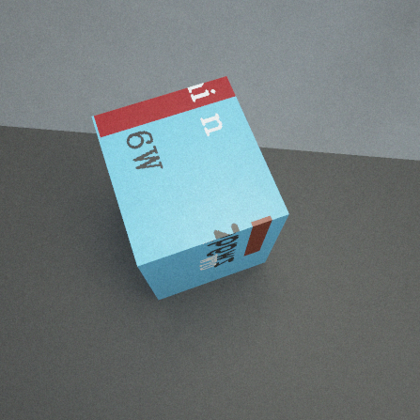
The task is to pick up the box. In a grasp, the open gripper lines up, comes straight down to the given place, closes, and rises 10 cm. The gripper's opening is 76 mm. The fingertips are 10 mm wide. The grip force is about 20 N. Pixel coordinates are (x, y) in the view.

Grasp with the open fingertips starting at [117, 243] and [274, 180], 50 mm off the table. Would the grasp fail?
No
